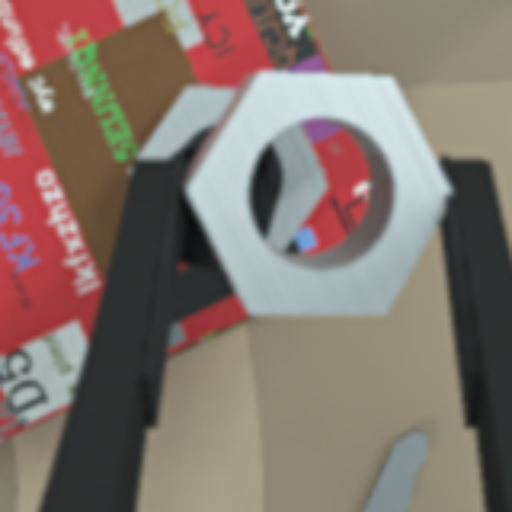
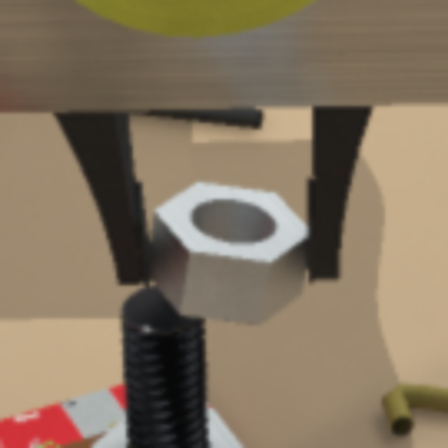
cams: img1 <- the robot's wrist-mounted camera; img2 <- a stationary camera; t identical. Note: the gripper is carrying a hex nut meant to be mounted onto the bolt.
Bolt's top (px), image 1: (209, 206)
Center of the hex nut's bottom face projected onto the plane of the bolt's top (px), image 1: (303, 182)
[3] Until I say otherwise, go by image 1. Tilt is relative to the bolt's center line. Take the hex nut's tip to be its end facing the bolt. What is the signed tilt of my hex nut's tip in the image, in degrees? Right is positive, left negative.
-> -9°
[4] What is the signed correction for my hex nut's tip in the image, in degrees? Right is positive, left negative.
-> 9°
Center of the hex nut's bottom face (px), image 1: (303, 184)
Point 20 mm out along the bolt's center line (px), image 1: (193, 231)
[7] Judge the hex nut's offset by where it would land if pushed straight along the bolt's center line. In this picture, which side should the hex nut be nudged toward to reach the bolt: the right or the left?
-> It should be nudged toward the left.
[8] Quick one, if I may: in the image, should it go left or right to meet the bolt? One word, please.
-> left
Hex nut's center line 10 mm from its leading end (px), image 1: (317, 190)
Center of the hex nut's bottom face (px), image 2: (223, 285)
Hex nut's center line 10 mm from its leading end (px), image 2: (230, 238)
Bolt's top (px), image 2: (162, 306)
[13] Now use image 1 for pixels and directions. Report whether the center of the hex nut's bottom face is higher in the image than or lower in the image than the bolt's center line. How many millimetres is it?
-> Higher, 2.8 mm
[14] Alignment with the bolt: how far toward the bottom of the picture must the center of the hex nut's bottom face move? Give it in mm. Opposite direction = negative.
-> 2.8
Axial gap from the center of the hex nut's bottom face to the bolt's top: 2.5 mm
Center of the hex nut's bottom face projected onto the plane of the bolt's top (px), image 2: (223, 296)
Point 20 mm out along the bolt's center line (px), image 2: (158, 213)
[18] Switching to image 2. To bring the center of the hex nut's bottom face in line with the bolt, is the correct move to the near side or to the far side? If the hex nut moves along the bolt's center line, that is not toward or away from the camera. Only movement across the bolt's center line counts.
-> Near side
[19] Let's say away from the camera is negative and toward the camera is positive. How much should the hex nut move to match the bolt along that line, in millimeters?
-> +2.4 mm
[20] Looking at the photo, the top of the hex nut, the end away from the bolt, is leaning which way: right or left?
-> right
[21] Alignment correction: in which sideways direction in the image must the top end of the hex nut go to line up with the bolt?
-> Left
